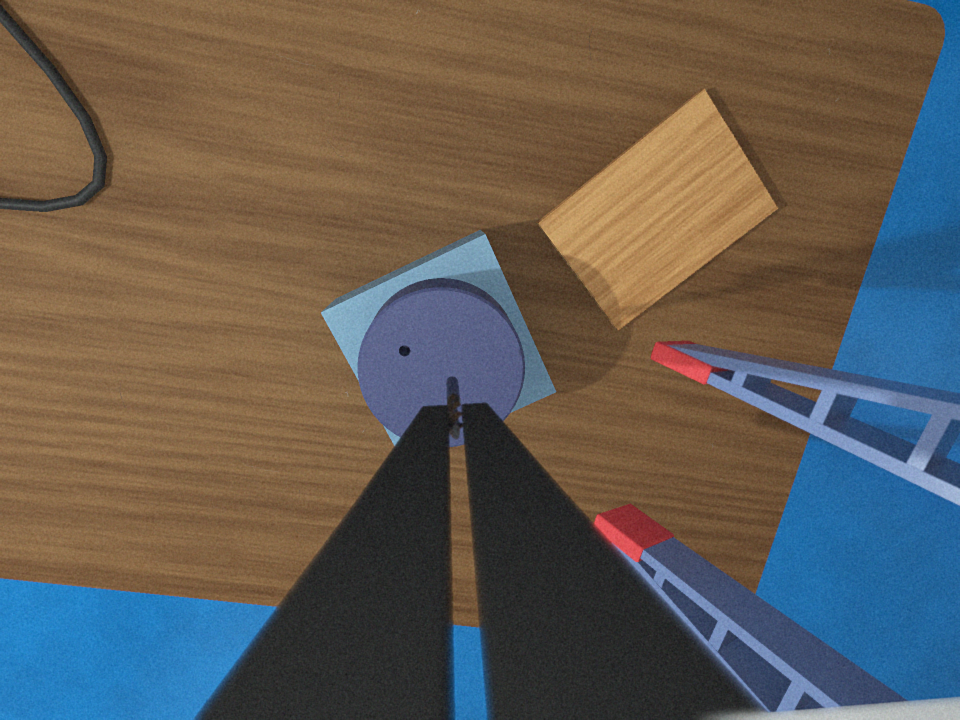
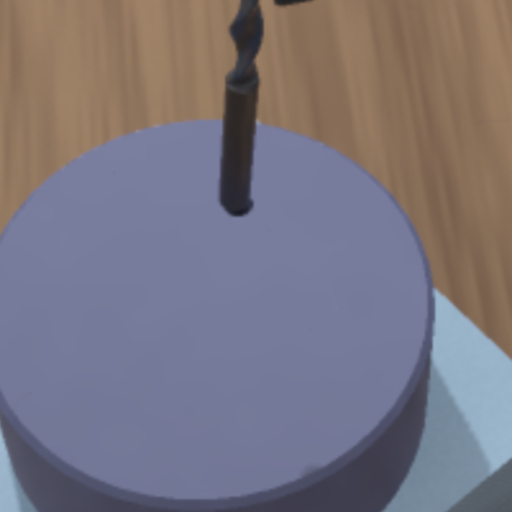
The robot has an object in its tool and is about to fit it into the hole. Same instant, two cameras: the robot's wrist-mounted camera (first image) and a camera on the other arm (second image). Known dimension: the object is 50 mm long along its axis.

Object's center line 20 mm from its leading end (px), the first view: x=453, y=398
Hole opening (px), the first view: x=404, y=350
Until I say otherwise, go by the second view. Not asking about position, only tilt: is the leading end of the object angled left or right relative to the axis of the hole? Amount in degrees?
5° left
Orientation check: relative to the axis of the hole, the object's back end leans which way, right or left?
Right
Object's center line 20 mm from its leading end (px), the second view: x=241, y=92
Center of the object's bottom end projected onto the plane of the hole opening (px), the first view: x=451, y=360
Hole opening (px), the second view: x=238, y=204
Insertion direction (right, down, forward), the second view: [0.01, 0.62, 0.79]
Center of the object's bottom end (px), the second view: x=234, y=199
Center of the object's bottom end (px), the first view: x=452, y=381
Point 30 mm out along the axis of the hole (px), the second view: x=229, y=62
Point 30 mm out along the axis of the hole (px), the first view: x=398, y=376
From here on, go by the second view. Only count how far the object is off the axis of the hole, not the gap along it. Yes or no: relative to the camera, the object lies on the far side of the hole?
No
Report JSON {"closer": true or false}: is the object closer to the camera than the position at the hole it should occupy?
{"closer": true}
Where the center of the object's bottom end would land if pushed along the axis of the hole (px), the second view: x=241, y=310
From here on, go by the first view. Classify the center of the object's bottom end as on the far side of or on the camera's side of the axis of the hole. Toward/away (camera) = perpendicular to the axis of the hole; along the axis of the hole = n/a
Far side
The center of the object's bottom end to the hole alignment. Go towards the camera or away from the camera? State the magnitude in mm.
1.7 mm towards
